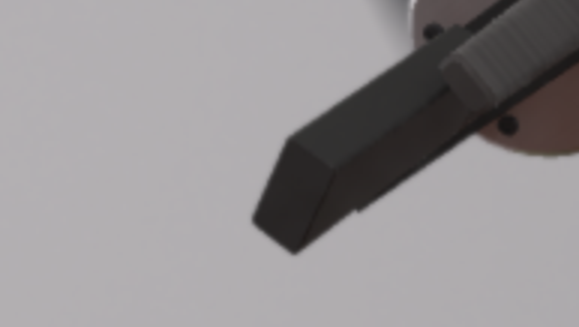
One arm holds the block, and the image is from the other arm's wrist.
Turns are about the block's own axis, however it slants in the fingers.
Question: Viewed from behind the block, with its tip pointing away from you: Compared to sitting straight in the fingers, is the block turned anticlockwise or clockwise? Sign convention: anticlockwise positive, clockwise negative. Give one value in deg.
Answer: -22
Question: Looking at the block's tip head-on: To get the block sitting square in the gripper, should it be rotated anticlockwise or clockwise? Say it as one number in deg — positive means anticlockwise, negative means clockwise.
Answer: -22
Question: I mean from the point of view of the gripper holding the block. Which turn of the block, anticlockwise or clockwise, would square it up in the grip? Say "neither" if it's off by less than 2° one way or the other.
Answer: Anticlockwise
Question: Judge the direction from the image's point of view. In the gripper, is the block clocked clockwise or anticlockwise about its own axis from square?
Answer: Anticlockwise
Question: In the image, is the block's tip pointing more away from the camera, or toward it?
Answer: Toward
